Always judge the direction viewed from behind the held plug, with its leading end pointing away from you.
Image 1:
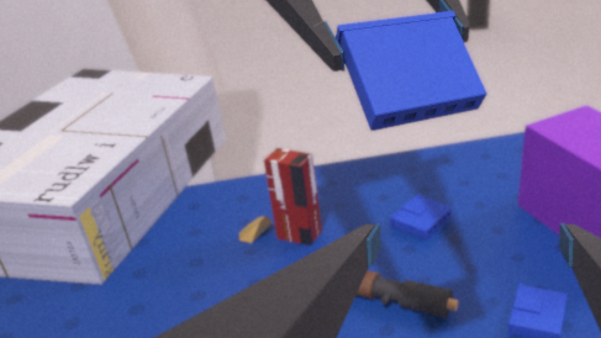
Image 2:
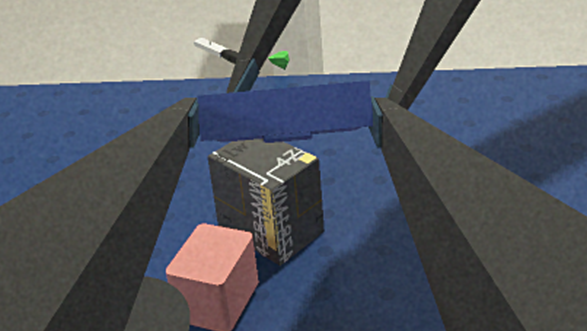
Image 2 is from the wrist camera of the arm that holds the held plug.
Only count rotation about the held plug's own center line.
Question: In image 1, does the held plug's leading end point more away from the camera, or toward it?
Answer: Toward

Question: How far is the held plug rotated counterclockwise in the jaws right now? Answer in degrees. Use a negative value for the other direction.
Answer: 5
